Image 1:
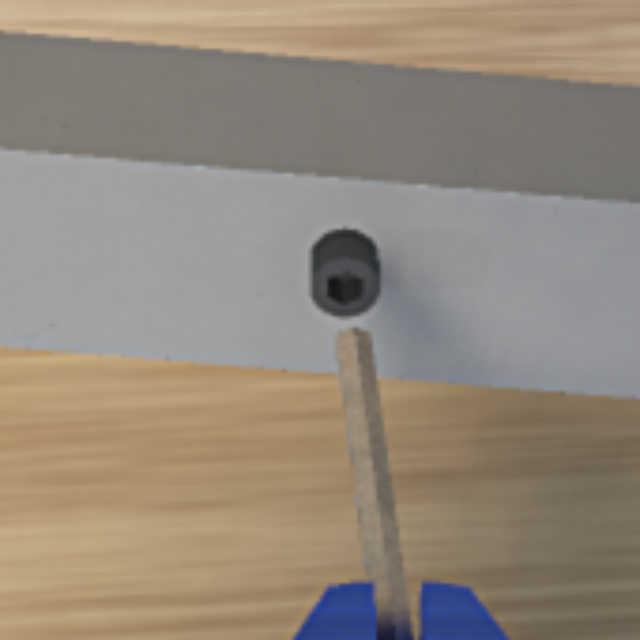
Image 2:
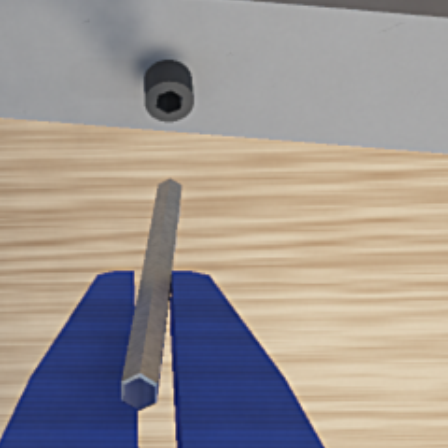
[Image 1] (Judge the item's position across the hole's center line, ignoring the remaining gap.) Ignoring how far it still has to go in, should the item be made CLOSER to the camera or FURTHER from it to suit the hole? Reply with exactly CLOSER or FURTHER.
FURTHER
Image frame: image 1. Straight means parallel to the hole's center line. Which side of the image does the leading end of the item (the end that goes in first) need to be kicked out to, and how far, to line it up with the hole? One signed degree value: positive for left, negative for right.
-5°
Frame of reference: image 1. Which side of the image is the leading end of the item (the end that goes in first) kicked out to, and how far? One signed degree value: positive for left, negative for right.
5°
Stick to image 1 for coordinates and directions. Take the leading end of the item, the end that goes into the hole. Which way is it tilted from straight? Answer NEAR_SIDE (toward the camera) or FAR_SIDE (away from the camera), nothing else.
NEAR_SIDE
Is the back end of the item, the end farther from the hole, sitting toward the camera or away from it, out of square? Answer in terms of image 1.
Away from it
